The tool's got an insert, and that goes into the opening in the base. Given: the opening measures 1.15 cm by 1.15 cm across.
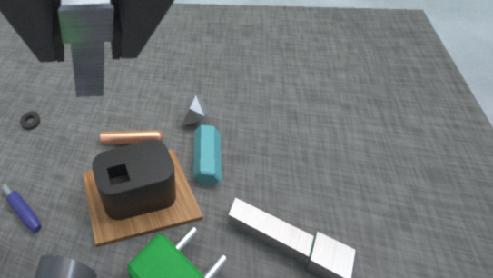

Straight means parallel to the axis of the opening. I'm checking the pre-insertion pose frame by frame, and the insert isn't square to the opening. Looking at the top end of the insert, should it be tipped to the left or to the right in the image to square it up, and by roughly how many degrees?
To the left, about 6°
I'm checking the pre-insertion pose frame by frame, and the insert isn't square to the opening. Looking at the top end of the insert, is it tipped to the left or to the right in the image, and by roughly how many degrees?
To the right, about 6°
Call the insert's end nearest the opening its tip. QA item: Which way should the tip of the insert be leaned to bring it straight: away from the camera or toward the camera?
The tip should be leaned 16° toward the camera.
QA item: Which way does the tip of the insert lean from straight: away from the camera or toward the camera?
The tip leans 16° away from the camera.
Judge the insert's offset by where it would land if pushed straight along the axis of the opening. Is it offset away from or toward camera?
Toward
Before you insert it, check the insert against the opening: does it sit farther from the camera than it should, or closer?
Closer
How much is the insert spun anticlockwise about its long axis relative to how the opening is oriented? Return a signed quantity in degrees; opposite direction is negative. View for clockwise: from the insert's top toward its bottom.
-10
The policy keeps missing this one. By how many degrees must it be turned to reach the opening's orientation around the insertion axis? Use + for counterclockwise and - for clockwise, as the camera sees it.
10°
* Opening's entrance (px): (118, 174)
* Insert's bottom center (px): (89, 84)
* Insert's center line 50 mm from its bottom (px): (85, 3)
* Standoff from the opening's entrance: 89.3 mm
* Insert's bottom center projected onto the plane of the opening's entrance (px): (118, 191)
